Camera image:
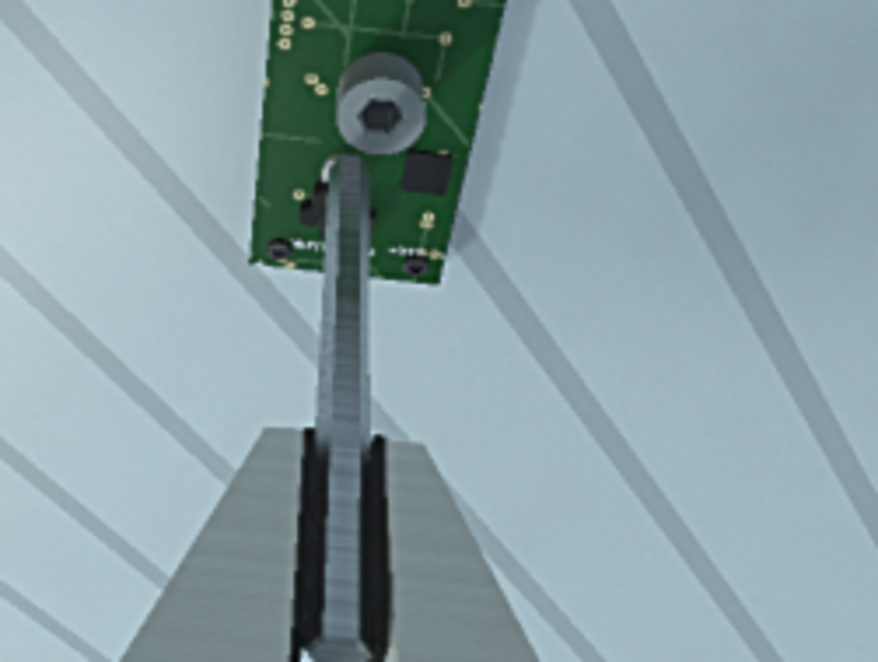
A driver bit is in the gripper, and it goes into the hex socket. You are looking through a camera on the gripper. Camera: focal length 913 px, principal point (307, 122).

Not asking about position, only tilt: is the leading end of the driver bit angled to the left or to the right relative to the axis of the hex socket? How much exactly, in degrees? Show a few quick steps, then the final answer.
Leading end at (348, 168)
50 mm back along its center line: (343, 409)
If it were straight, that would be at (342, 410)
The difference has a component of 0.3 px to the right
At about 8.46 px/mm, that's 0.3 / 8.46 = 0.0 mm
Its rear end leans asin(0.0 / 50) = 0° that way
Answer: 0°
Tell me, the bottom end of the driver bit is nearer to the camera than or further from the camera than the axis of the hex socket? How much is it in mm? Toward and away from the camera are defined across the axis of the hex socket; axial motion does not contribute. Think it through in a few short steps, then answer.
Leading end at (348, 168), hex socket at (381, 117)
Gap along the axis ≈ 0.2 mm
Pushed straight in, it lands at (348, 167)
Its miss has a component of 49.9 px further from the camera
Scale that way ≈ 5.18 px/mm
Offset = 49.9 / 5.18 = 9.6 mm
Answer: further, 9.6 mm
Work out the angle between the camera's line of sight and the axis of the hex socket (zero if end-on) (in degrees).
32°
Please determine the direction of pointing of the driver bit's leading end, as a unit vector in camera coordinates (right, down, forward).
[0.05, -0.53, 0.85]
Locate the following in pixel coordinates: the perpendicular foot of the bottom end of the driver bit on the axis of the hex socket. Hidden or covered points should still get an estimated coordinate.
(381, 118)
